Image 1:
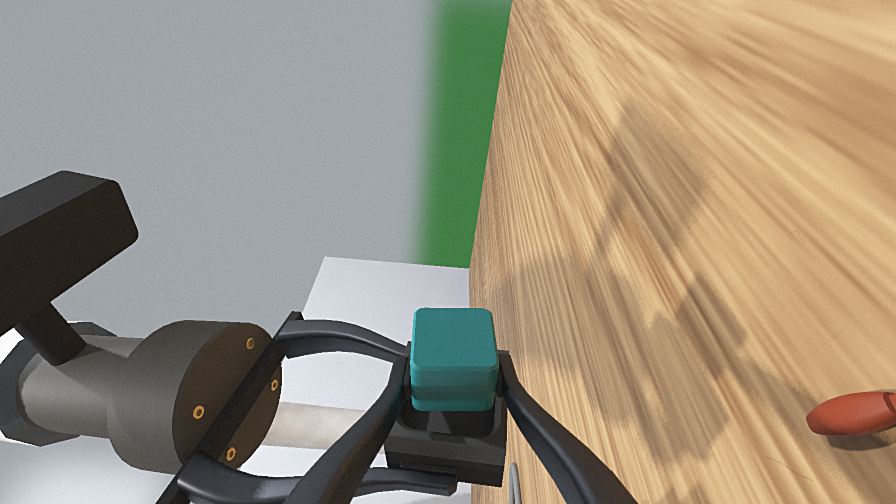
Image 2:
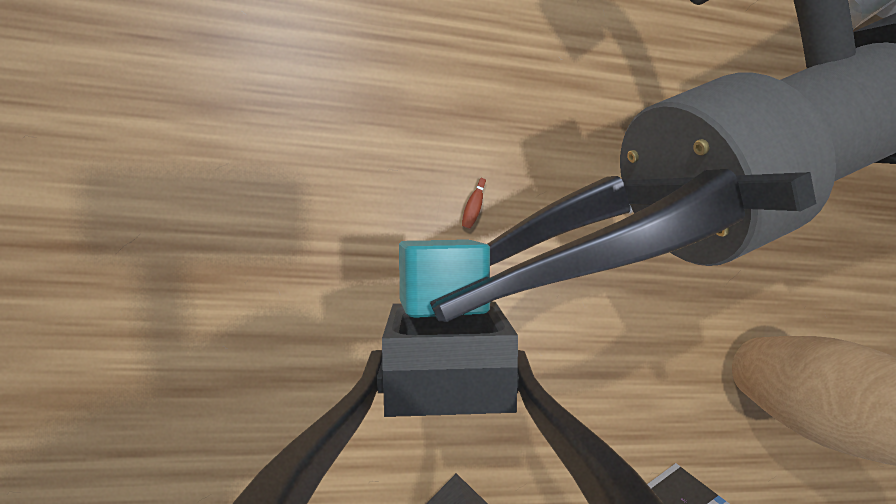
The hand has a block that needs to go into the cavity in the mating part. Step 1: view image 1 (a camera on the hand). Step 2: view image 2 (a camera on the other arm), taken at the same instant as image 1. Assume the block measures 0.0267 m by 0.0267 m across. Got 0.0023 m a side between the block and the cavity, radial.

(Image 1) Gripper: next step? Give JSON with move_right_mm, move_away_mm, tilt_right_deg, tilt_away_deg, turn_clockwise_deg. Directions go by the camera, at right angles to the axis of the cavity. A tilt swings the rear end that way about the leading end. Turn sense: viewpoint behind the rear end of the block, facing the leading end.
{"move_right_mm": -0.4, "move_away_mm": -1.5, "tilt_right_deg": -2, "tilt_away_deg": 0, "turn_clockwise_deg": 9}
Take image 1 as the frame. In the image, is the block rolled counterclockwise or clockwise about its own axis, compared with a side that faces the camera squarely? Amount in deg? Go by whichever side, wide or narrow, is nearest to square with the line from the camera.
counterclockwise, 3.5°
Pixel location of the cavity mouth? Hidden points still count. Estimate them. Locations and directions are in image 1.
(451, 388)
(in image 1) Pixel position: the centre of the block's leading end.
(452, 378)
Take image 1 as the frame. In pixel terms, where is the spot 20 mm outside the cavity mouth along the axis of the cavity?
(450, 349)
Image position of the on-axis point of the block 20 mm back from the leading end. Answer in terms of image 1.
(453, 338)
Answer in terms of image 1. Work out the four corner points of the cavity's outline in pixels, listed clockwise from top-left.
(416, 349), (497, 357), (493, 435), (396, 423)
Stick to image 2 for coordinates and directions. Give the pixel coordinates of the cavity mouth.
(447, 317)
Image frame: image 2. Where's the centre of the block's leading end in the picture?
(442, 306)
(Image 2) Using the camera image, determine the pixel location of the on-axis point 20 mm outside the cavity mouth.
(446, 258)
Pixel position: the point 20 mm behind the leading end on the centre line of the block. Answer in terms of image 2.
(441, 247)
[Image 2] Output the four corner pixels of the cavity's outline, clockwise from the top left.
(402, 306), (486, 304), (501, 331), (397, 333)
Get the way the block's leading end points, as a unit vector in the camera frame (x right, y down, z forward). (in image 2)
[0.01, 1.00, 0.09]
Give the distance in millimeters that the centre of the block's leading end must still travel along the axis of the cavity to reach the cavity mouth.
3.7 mm
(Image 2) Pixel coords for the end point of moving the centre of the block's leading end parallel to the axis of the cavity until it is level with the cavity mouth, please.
(442, 317)
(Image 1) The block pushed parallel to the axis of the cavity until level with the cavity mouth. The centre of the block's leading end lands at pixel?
(452, 384)
